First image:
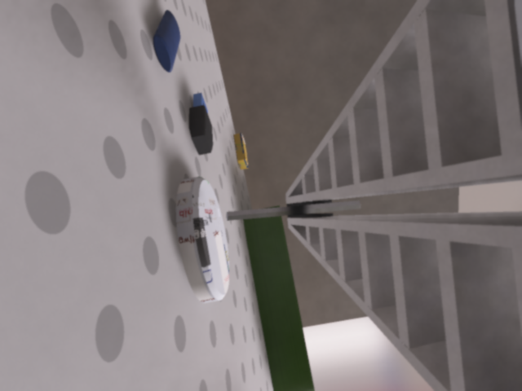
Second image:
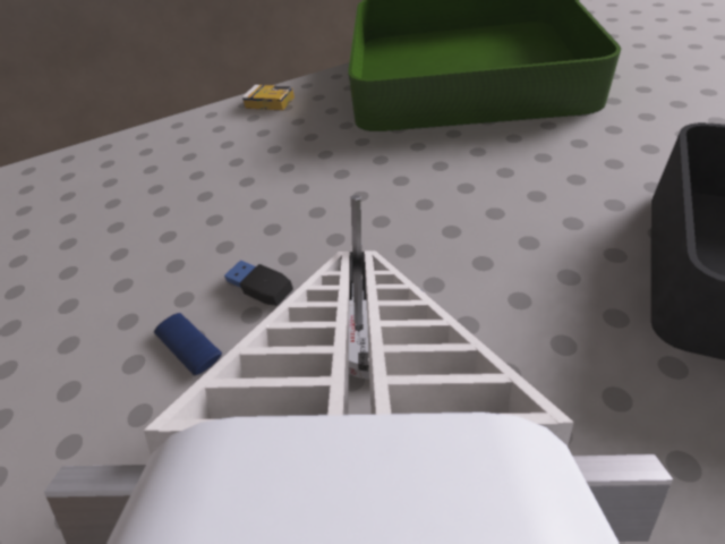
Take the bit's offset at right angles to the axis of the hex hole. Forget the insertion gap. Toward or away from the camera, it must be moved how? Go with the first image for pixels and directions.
Away from the camera

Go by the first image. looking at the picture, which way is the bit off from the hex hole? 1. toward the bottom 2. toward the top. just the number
1

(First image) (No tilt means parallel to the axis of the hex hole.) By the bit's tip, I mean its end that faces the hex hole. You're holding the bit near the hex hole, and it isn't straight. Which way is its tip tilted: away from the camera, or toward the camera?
toward

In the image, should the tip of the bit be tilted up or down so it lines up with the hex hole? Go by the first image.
down

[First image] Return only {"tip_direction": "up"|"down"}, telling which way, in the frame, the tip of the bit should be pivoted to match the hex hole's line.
{"tip_direction": "down"}
